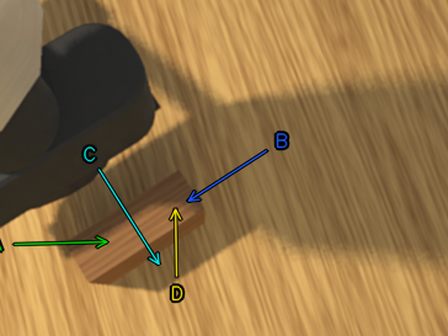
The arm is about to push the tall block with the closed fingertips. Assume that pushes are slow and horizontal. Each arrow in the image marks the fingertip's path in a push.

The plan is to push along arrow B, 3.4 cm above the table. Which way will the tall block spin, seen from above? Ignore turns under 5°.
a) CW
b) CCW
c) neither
c
